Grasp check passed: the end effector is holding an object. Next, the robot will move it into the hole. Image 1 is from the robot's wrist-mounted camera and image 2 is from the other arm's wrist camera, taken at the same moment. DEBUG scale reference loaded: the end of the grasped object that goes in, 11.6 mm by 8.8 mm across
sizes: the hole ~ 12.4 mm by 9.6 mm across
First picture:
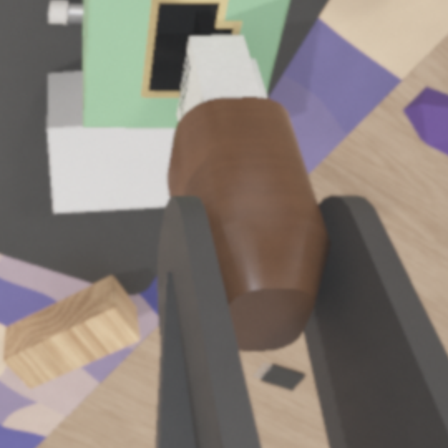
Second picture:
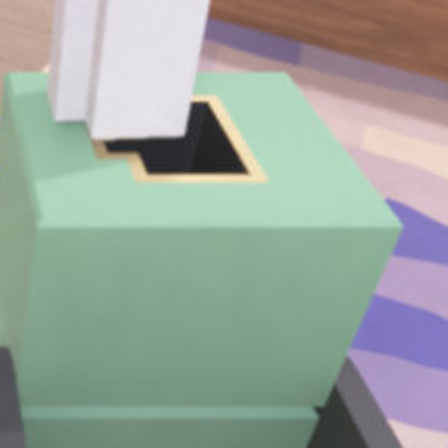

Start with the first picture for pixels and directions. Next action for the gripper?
Swing the object's rear end 3° toward the viewer, pivoting on its tip. Shift the object 2.6 mm to the left and 4.3 mm toward the viewer. Then slide it straight in.
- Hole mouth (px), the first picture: (182, 49)
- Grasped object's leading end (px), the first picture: (208, 75)
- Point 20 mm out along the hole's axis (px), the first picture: (198, 146)
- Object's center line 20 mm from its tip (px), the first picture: (232, 179)
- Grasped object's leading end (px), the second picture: (122, 108)
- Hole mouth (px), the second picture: (179, 136)
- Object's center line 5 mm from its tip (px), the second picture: (132, 40)
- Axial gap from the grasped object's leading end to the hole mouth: 0.6 mm
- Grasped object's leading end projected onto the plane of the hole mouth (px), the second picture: (121, 116)
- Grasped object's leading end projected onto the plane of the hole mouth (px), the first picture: (207, 72)
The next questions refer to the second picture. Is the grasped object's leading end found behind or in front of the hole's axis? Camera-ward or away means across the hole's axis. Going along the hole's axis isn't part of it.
Behind
